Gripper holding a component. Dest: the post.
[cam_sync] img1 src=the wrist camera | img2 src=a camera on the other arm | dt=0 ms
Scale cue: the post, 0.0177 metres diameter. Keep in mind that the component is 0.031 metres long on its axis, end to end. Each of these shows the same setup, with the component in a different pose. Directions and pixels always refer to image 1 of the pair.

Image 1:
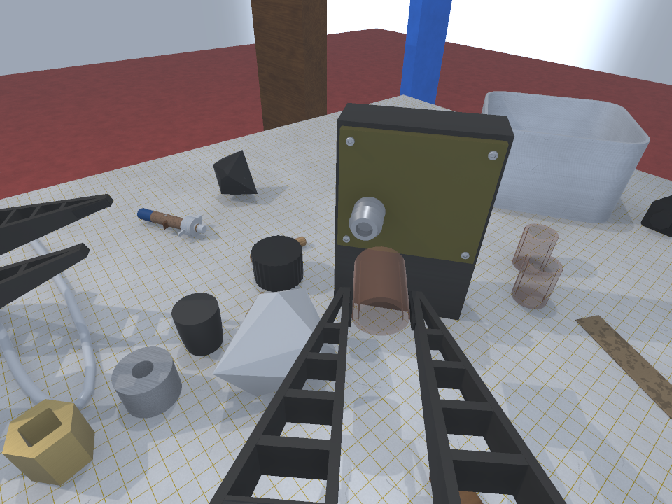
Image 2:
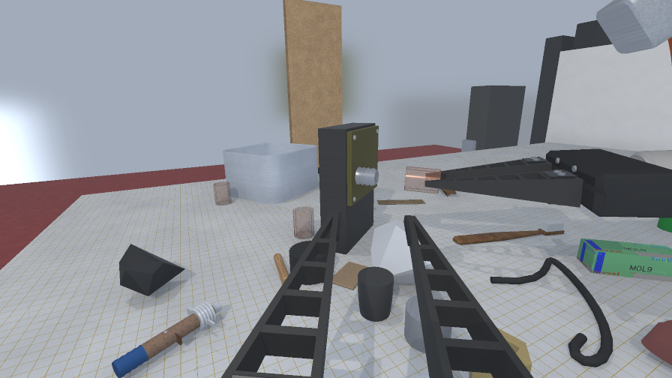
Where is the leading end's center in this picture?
[379, 265]
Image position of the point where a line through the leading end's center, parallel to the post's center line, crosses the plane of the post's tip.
[385, 234]
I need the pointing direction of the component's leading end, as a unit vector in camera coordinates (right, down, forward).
[0.07, -0.64, 0.76]

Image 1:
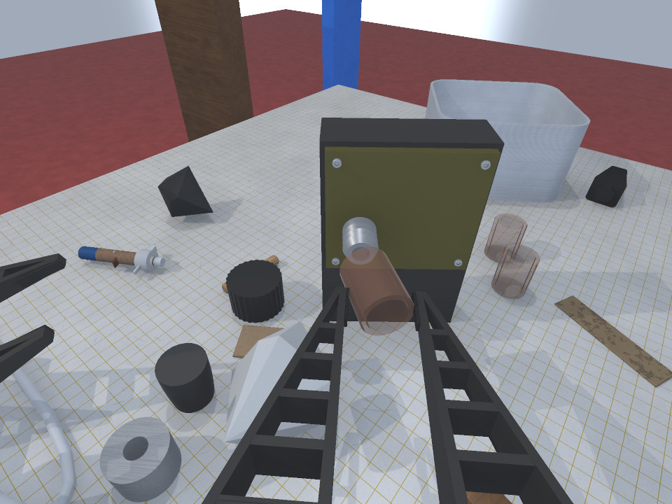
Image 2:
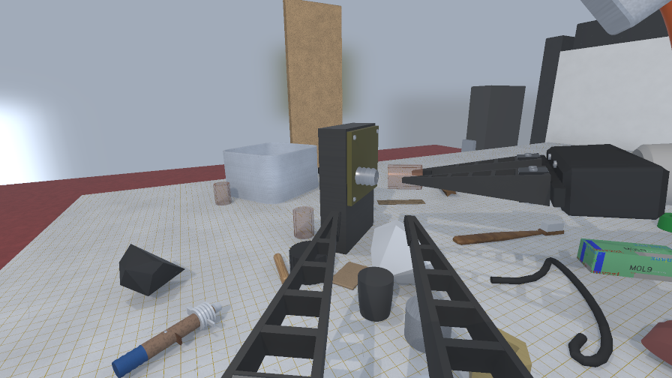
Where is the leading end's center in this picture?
[363, 266]
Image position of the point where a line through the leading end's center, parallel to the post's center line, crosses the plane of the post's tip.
[362, 251]
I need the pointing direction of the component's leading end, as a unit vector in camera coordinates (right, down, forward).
[-0.26, -0.61, 0.75]

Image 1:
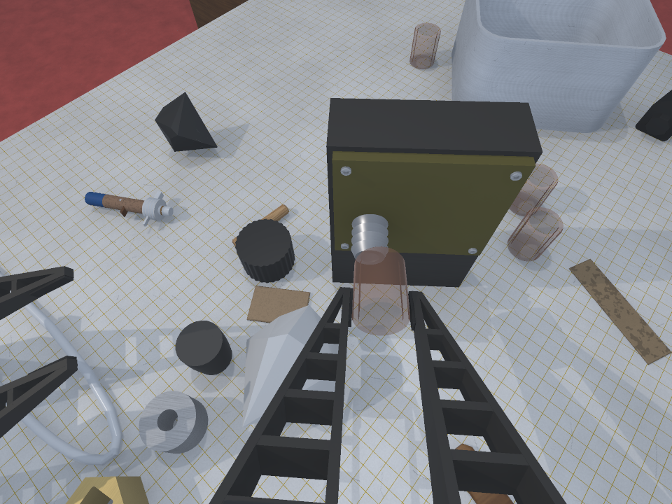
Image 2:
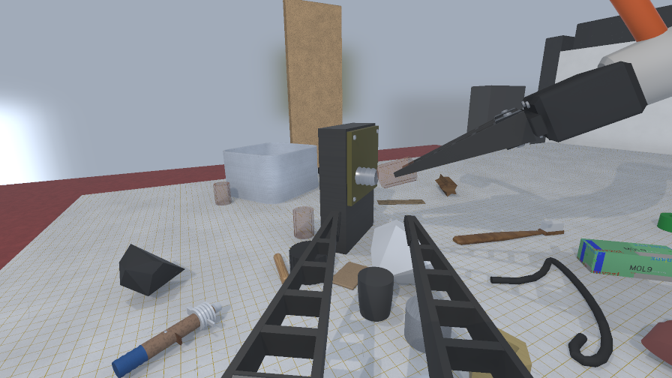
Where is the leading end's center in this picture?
[379, 265]
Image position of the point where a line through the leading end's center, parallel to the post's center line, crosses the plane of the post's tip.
[379, 258]
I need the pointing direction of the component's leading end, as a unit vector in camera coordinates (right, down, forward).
[0.07, -0.64, 0.76]

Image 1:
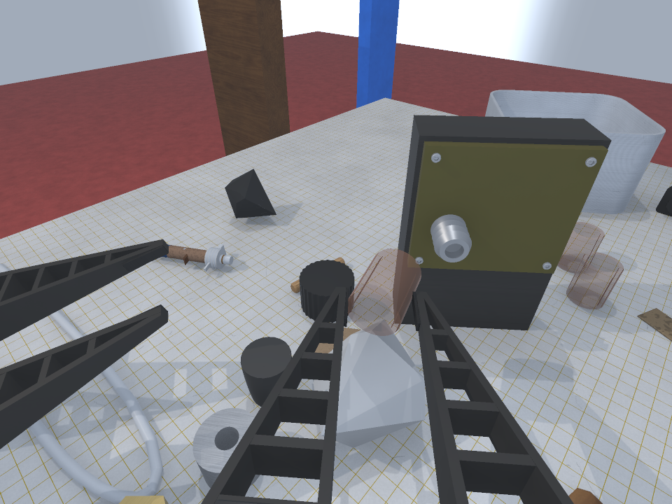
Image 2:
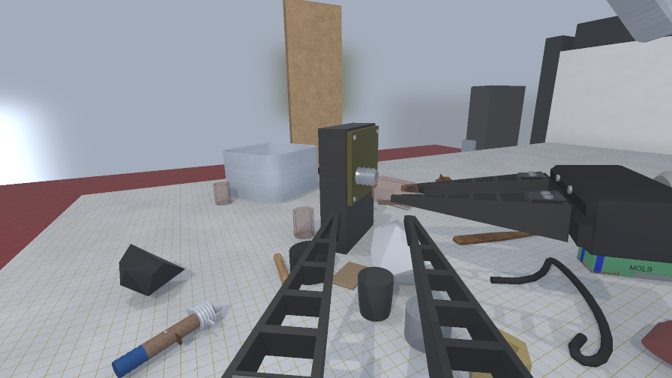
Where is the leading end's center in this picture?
[396, 269]
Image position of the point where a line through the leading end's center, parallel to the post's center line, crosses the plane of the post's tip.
[395, 253]
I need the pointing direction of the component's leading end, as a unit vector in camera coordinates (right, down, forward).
[0.42, -0.55, 0.72]

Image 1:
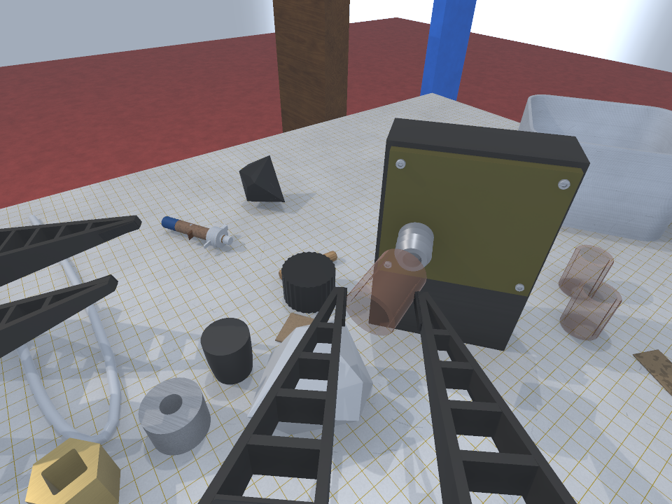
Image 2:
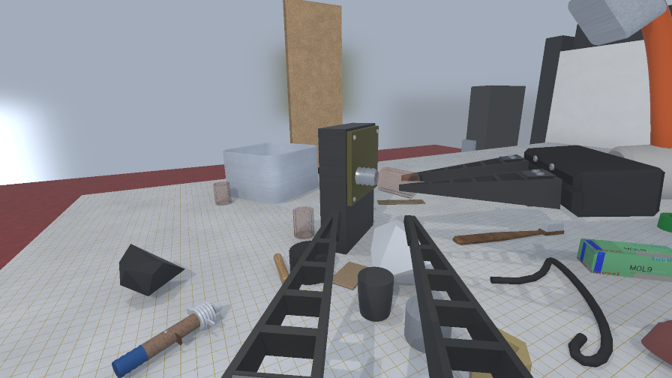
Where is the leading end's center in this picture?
[402, 269]
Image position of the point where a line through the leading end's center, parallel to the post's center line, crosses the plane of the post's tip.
[404, 258]
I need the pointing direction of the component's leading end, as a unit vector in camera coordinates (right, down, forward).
[0.55, -0.55, 0.63]

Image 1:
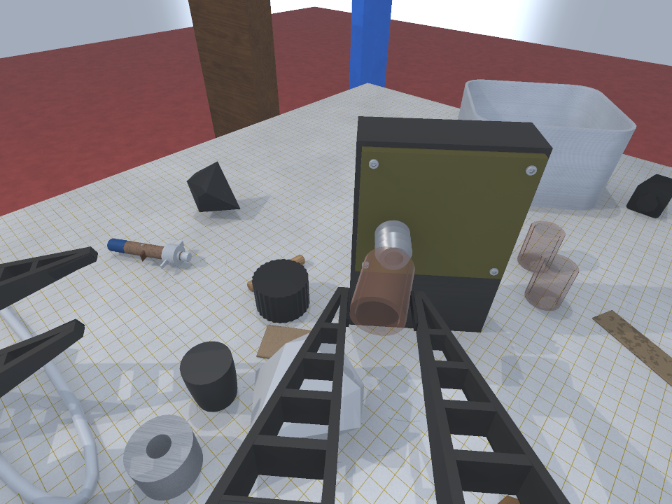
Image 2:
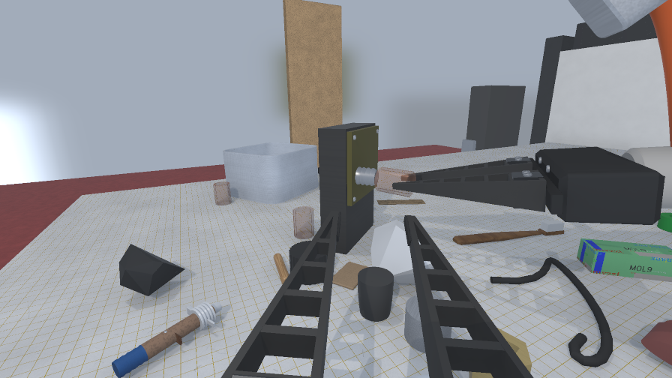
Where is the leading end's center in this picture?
[389, 266]
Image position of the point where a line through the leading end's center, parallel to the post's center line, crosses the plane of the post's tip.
[388, 259]
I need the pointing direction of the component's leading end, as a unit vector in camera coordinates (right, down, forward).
[0.26, -0.63, 0.73]
